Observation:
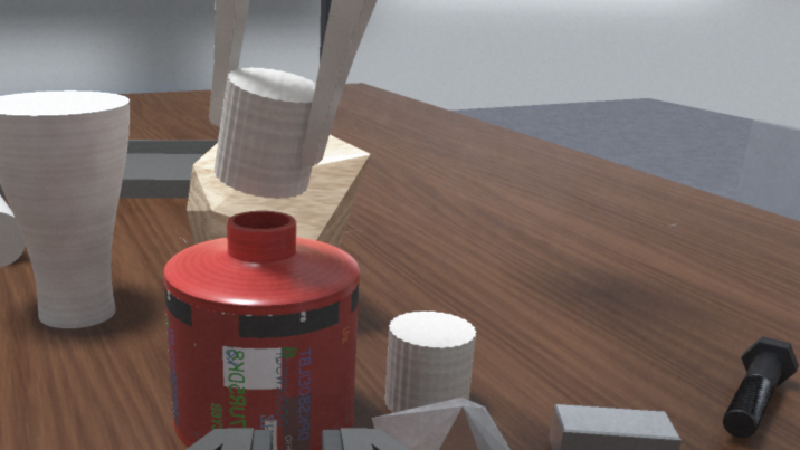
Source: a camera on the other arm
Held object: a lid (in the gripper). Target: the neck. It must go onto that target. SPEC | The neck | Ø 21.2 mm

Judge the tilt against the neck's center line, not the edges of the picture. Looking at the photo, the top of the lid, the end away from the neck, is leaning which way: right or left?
right
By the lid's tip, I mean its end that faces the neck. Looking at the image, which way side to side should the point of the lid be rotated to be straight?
Right
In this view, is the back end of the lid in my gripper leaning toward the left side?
No
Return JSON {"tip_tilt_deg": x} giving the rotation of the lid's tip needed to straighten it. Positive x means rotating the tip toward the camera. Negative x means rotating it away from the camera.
{"tip_tilt_deg": 9}
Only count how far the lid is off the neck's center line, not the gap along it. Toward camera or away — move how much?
3 mm toward the camera.
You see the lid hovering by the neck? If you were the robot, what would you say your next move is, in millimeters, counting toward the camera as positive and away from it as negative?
+3 mm
